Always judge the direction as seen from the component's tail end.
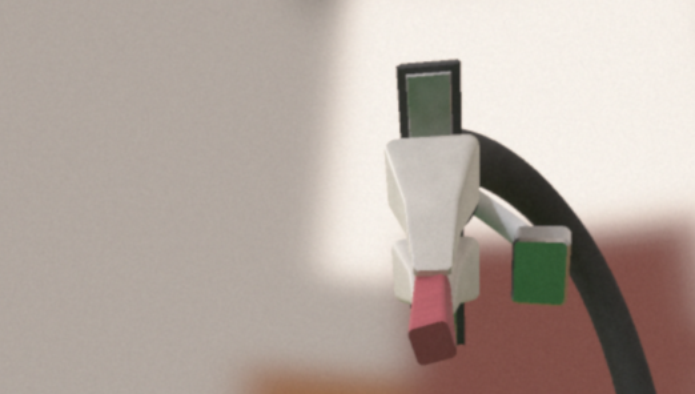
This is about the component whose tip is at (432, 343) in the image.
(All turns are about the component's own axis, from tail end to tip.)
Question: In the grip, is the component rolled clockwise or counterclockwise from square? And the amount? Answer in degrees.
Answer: 16 degrees clockwise
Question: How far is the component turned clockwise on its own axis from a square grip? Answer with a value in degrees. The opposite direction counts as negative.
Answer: 16
